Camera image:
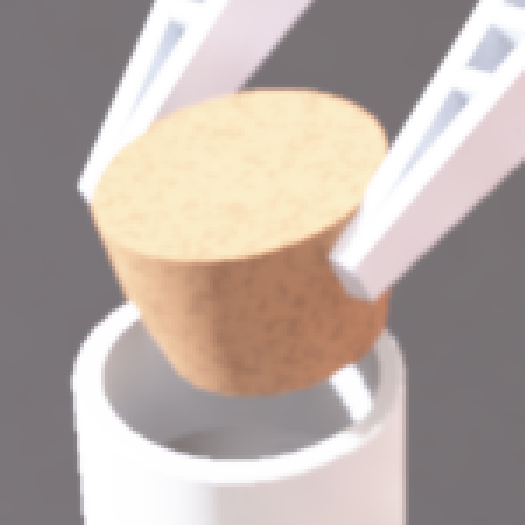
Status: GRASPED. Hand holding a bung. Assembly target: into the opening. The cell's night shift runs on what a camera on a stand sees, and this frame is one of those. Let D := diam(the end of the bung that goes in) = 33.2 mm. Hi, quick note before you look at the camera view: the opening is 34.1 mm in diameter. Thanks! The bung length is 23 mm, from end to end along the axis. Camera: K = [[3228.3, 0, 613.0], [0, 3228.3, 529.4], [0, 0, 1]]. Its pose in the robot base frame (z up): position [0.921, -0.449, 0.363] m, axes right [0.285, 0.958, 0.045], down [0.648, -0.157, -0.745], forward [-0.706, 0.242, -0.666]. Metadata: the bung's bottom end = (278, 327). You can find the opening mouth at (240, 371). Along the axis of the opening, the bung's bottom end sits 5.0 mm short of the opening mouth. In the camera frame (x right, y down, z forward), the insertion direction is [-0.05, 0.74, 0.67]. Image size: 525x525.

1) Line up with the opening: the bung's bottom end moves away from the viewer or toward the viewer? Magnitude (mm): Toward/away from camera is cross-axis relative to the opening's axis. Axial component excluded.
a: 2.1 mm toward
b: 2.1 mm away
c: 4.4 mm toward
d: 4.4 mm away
a

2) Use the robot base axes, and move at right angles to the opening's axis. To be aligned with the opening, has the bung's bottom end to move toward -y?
yes

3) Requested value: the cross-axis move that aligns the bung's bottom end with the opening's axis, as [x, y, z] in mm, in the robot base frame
[1.2, -5.1, 0.0]

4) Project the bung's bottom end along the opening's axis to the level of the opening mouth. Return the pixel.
(279, 360)

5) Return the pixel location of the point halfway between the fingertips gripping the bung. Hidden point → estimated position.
(223, 243)

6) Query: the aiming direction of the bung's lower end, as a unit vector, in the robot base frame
[0.08, 0.16, -0.98]

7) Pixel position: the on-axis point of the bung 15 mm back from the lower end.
(252, 226)

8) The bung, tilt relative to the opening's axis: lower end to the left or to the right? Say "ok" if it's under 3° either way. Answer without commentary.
right

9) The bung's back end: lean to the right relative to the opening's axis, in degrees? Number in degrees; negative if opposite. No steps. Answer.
-10.1

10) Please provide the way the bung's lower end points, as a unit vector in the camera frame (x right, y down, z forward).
[0.14, 0.76, 0.64]

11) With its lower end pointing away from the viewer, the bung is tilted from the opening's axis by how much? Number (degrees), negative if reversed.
-2.9

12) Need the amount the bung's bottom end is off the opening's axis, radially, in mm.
5.2
